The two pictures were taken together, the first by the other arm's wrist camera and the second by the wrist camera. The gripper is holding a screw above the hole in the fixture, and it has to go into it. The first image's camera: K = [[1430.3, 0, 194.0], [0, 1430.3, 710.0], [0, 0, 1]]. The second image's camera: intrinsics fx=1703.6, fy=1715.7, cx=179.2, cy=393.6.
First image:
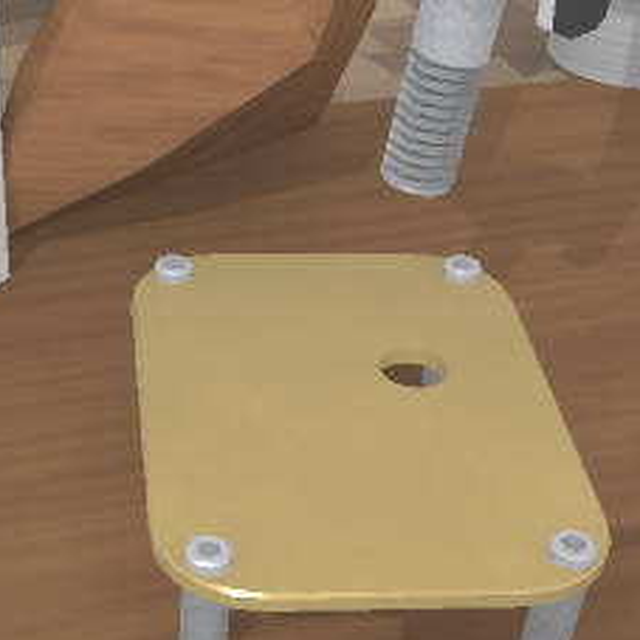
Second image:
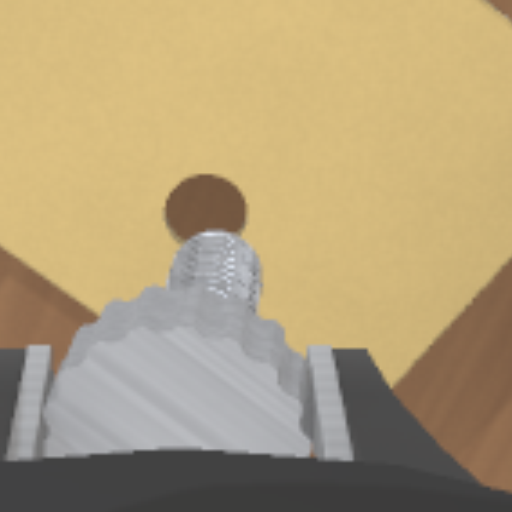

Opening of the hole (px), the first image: (413, 367)
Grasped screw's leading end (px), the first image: (415, 178)
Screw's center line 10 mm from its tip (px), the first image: (440, 84)
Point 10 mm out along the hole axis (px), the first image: (427, 290)
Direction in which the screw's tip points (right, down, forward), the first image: [-0.13, 0.66, 0.74]
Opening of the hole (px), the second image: (205, 214)
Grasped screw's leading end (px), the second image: (217, 271)
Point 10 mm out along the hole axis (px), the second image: (204, 251)
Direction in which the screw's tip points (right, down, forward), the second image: [0.12, -0.48, 0.87]
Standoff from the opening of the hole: 23.7 mm
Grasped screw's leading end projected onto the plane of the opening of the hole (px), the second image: (219, 179)
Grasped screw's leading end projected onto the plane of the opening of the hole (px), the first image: (385, 373)
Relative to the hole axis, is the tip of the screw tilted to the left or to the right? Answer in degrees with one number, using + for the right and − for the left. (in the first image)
-5.7
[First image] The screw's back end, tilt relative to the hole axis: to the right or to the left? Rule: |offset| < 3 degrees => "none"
Right
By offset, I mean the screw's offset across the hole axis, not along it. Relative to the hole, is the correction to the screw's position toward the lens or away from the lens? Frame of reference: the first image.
Away from the lens
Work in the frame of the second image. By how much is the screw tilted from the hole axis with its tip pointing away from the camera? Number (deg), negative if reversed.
-2.6
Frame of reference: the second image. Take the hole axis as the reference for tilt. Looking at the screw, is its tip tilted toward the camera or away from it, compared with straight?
toward
